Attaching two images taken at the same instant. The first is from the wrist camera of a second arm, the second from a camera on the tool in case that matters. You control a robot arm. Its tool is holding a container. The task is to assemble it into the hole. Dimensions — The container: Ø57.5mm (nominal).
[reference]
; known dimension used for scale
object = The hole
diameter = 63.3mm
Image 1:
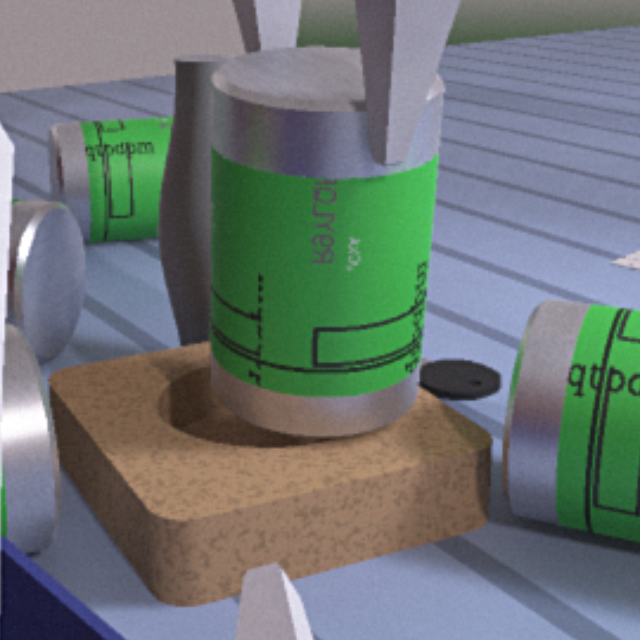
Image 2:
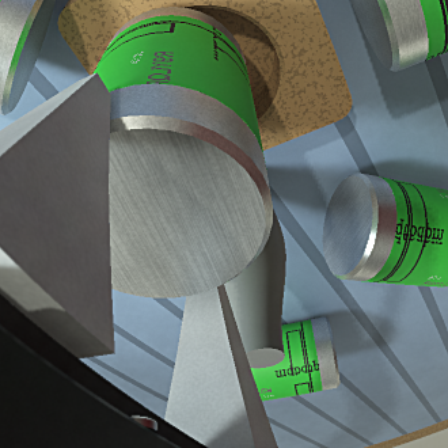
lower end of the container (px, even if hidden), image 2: (174, 75)

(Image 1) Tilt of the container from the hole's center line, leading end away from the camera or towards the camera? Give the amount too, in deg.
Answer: 6 degrees away

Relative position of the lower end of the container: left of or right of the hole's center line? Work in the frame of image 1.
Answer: right

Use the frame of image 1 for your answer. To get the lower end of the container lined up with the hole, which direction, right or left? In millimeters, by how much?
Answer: 12.6 mm left
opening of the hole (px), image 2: (205, 81)
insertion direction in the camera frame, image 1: [0.02, 0.95, 0.30]

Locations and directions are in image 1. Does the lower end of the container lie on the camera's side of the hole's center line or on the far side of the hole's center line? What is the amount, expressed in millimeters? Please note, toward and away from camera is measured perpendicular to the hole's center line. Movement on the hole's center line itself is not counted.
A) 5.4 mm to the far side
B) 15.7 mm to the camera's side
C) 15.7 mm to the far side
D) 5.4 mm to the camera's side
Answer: D

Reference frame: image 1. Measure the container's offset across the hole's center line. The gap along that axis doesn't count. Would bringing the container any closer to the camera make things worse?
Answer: Yes
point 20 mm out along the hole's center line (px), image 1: (267, 328)
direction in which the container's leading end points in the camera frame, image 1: [-0.01, 0.92, 0.40]
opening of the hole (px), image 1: (268, 394)
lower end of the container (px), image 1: (313, 387)
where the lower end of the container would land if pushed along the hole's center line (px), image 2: (174, 69)
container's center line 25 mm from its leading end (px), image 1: (316, 306)

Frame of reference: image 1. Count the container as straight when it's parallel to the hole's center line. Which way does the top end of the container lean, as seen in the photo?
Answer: Right
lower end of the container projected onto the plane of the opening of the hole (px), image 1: (313, 402)
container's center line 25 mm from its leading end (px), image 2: (170, 103)
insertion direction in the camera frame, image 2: [0.01, -0.59, 0.81]
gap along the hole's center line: 4.6 mm
